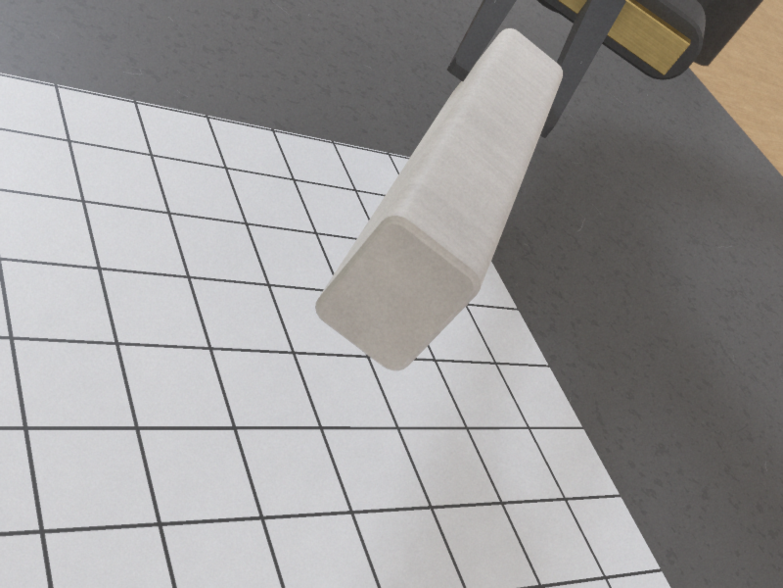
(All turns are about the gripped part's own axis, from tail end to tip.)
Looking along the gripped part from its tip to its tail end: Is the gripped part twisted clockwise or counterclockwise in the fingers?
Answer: clockwise

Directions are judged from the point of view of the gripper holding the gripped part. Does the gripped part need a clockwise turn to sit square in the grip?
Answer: yes

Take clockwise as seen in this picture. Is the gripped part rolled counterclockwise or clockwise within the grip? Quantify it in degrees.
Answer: clockwise, 4 deg
